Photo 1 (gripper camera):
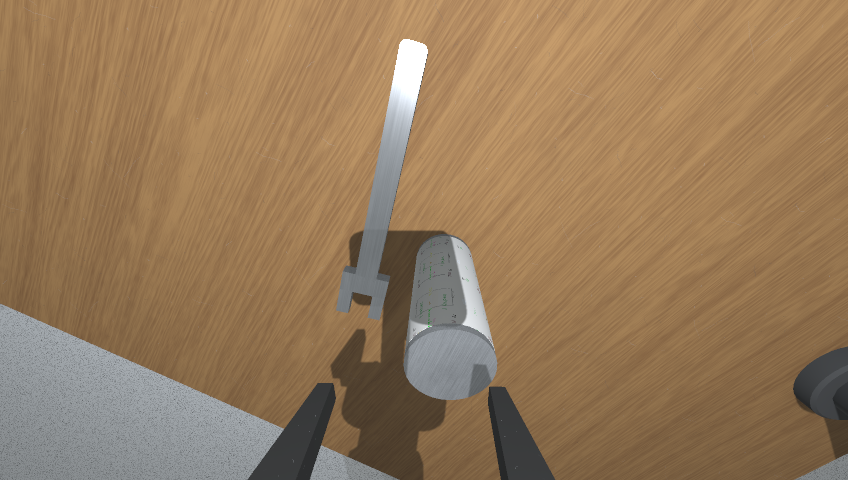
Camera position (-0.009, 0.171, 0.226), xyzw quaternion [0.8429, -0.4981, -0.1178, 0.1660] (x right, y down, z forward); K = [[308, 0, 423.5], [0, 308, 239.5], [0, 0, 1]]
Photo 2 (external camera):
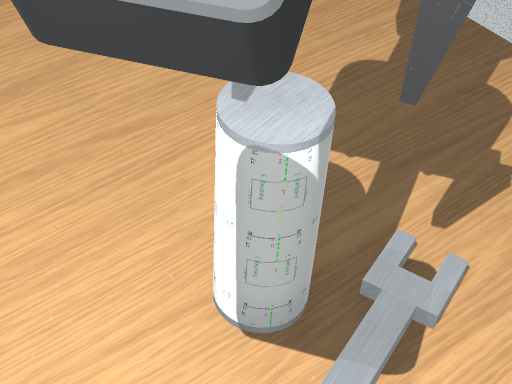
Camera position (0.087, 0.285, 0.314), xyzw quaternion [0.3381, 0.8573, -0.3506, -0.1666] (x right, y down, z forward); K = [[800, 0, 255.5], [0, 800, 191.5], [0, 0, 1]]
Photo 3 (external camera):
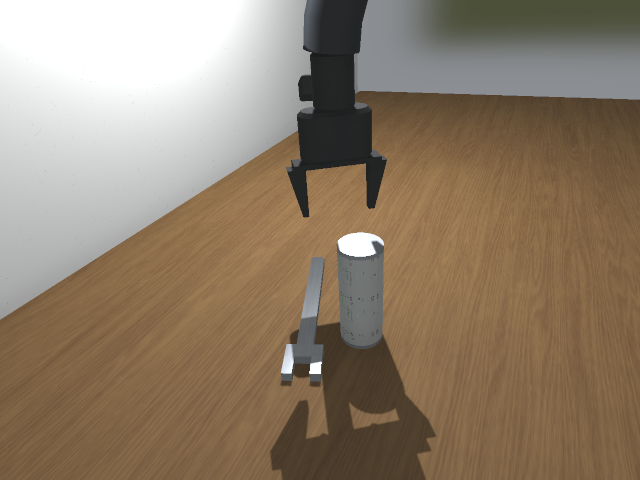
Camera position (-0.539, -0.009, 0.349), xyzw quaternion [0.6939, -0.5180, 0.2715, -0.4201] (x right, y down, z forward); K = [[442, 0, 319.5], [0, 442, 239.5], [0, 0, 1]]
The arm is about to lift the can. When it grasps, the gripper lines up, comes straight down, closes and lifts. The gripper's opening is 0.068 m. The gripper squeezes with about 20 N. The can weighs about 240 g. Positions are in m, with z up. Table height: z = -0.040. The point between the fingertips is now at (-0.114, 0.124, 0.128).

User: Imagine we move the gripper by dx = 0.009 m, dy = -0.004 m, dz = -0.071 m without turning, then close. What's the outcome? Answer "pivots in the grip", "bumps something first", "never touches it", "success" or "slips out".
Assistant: slips out

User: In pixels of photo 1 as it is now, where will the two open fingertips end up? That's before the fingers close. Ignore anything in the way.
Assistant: (378, 291) and (484, 292)
